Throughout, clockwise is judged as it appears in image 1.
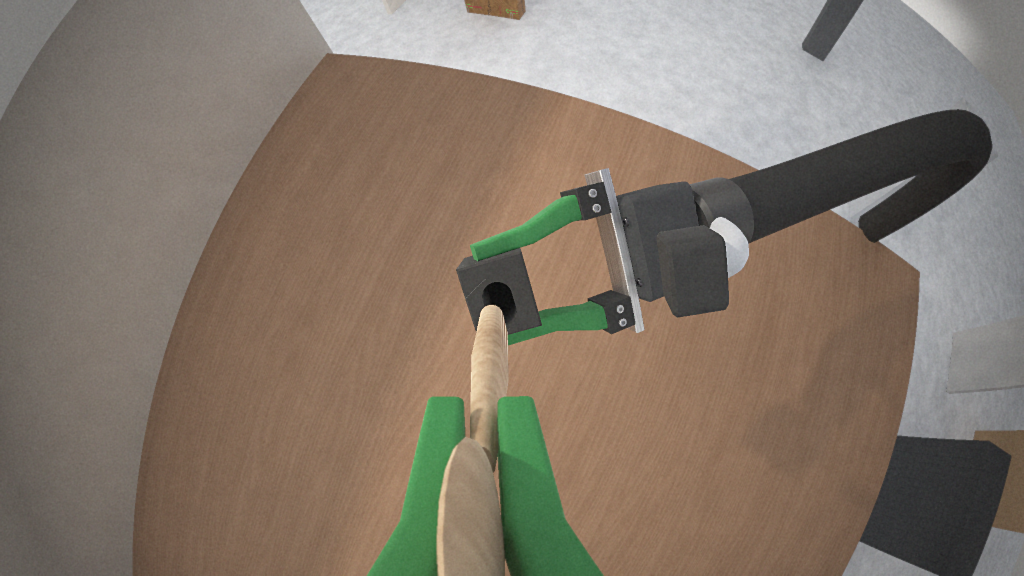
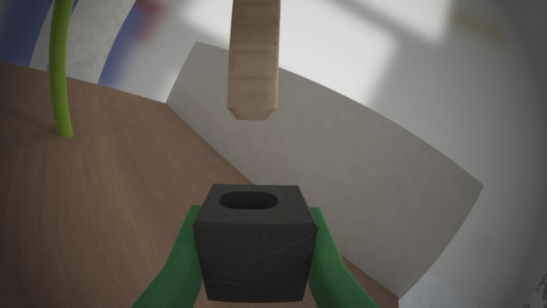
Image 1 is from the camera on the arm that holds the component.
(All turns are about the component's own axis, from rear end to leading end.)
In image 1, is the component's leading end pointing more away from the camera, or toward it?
Away

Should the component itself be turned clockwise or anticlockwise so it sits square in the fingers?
Clockwise

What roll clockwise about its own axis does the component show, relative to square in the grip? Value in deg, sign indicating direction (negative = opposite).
-14.3
